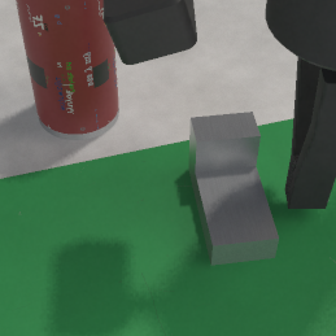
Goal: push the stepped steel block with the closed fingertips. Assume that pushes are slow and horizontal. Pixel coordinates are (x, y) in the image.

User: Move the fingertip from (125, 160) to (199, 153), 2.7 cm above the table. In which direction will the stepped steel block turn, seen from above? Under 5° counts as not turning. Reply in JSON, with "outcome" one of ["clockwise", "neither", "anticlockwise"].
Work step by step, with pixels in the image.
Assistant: In the image, it goes mostly right.
The center of mass is at (228, 185). Projected to the push's height, it's at (230, 169).
The push's line passes above the center of mass.
Pushing right, above the center of mass, turns it clockwise.
Answer: {"outcome": "clockwise"}
